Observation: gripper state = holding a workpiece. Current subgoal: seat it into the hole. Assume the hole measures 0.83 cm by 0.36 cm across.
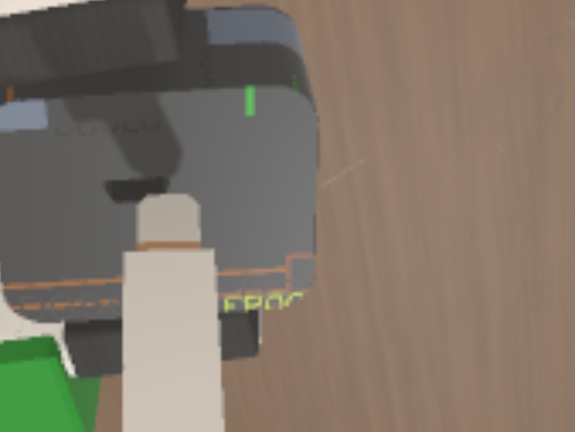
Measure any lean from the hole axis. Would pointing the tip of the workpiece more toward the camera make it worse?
Yes
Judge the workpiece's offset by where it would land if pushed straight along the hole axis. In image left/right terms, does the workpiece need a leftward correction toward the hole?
Yes
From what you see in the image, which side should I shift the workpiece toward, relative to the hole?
The left
